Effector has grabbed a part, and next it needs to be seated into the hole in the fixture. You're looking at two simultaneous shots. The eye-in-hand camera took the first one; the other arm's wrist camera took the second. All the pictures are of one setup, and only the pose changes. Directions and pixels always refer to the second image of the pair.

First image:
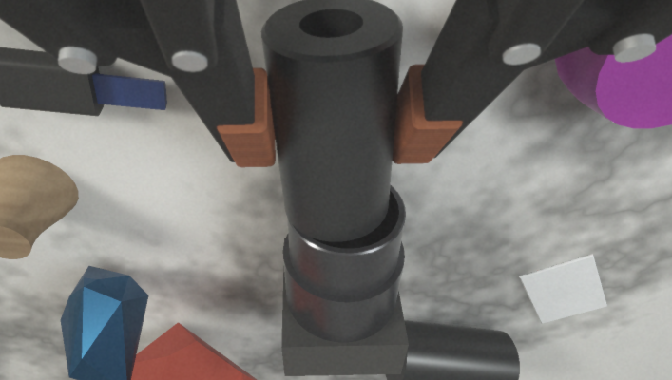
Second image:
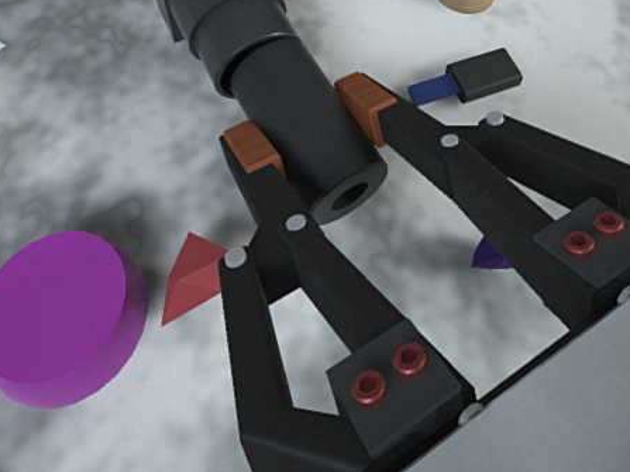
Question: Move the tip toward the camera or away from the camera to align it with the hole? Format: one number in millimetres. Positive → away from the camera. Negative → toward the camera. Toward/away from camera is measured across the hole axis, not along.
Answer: -2.0
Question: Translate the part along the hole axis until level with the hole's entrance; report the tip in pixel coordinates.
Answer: [268, 67]
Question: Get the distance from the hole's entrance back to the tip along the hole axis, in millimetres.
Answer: 0.8 mm

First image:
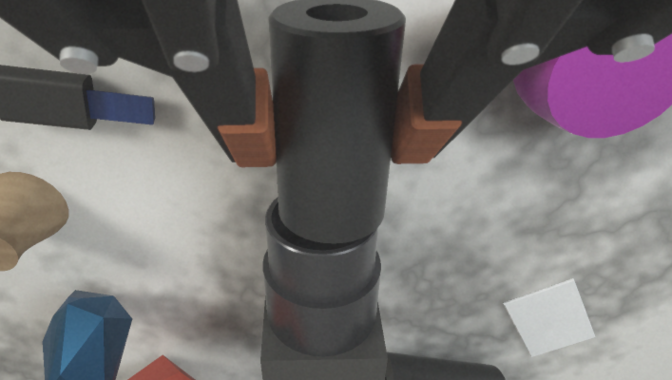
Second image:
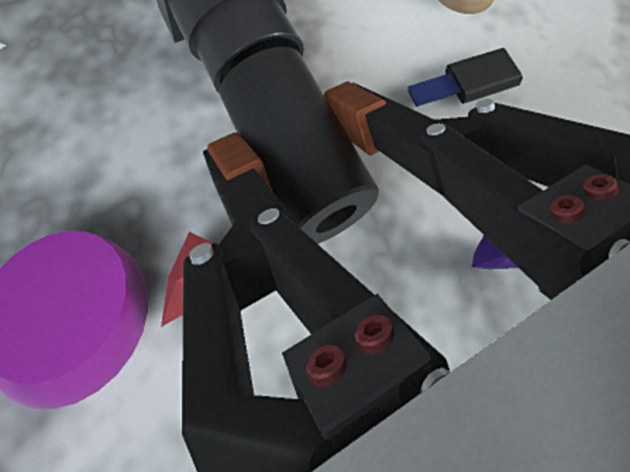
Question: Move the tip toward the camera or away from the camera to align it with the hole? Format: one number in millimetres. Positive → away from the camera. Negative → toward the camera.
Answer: 5.4
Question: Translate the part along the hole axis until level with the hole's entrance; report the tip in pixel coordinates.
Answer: [253, 62]
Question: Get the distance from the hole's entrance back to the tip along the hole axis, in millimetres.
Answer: 6.6 mm

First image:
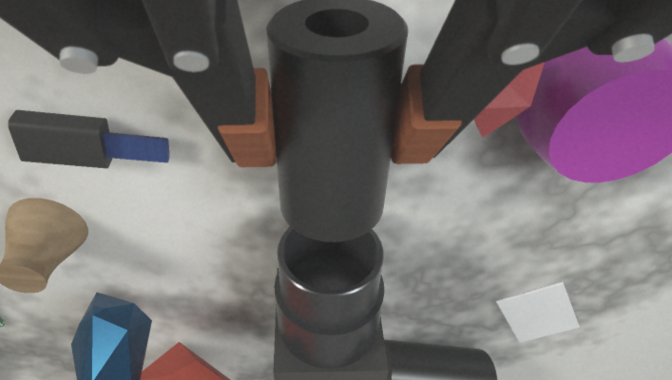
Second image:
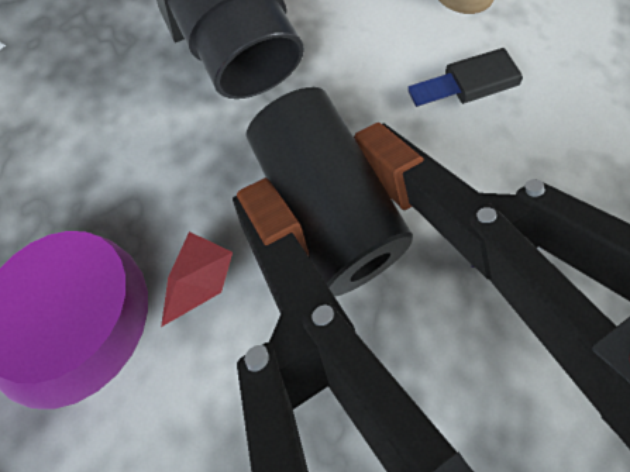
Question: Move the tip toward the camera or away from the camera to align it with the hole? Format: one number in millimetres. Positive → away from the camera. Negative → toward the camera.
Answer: 0.0
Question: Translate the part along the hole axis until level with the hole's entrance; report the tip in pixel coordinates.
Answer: [261, 67]
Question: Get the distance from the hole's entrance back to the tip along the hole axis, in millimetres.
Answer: 21.3 mm
